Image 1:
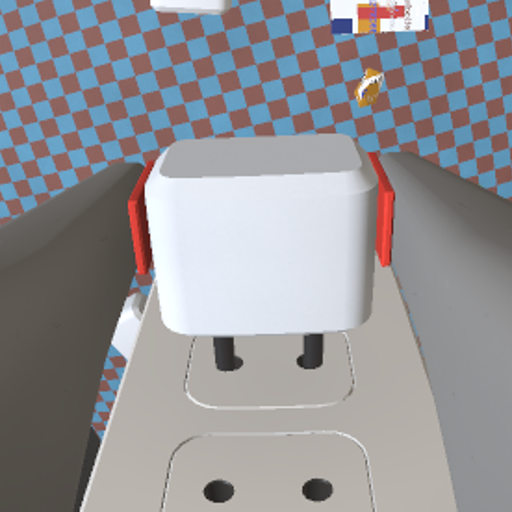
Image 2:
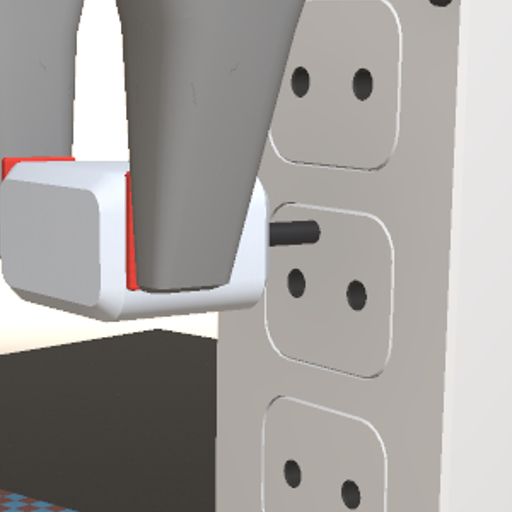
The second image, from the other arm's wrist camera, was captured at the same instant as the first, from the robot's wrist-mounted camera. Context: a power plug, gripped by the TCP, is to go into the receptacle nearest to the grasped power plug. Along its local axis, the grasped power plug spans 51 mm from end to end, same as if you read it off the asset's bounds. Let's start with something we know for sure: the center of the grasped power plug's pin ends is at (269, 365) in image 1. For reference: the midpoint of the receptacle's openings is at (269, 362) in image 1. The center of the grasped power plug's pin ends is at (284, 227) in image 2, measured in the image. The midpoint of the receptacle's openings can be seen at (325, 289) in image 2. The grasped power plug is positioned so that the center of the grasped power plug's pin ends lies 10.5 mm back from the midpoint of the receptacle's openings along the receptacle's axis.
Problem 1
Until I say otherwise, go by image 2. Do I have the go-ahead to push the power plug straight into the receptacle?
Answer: No. Move the power plug 13 mm down in the image and 2 mm away from the camera. Then slide it straight in.
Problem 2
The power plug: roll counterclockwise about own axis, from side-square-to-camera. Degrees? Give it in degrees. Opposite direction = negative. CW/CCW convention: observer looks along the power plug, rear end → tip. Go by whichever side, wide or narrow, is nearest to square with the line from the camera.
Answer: -7
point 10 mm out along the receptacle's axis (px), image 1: (268, 332)
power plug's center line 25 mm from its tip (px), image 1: (265, 274)
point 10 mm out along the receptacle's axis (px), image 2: (285, 292)
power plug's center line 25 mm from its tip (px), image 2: (174, 233)
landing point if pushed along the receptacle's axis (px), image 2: (326, 225)
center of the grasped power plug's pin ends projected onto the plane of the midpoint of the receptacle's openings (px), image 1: (270, 397)
